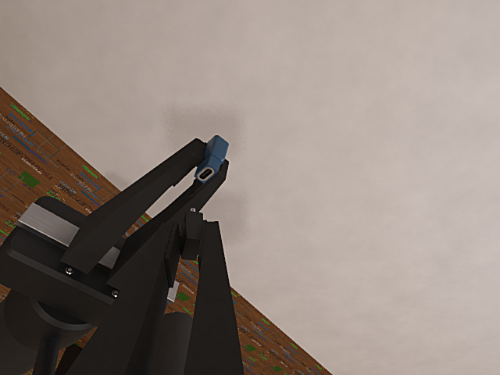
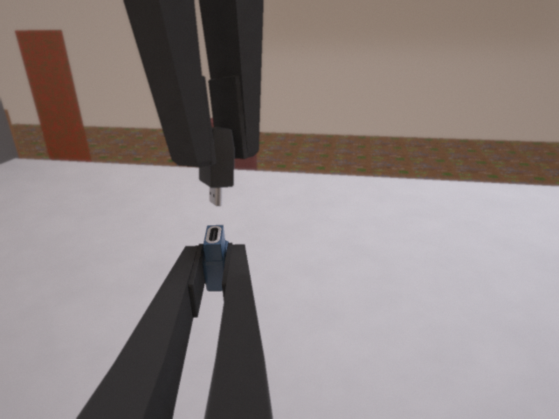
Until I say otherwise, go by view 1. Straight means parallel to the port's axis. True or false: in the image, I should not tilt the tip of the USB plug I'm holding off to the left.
True
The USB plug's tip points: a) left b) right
a
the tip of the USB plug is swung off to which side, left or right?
left
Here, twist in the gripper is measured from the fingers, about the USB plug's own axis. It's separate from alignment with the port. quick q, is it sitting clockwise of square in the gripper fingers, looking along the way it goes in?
yes
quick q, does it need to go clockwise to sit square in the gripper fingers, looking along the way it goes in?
no
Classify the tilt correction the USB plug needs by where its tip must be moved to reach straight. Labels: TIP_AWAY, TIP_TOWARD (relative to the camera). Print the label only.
TIP_TOWARD
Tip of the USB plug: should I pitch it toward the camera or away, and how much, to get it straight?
Toward, 16°
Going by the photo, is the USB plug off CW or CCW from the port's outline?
It's off 25° CCW.
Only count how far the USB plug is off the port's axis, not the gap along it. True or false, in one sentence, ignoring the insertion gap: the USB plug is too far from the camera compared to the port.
True, it is too far from the camera.
